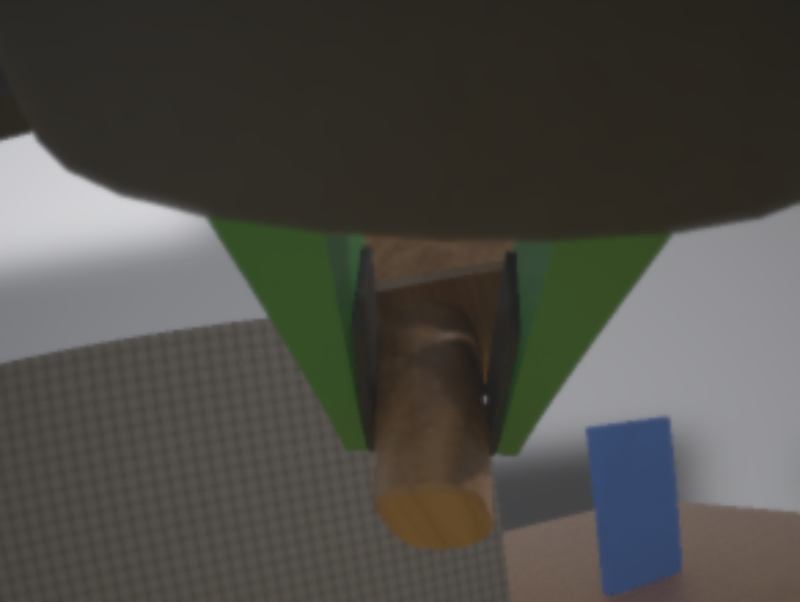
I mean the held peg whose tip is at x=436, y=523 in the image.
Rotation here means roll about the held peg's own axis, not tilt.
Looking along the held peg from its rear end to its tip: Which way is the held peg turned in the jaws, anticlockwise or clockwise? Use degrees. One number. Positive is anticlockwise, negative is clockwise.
-15
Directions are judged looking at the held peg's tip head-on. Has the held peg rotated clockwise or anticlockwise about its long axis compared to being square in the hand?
Anticlockwise
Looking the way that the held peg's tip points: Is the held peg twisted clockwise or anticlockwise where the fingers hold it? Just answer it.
Clockwise
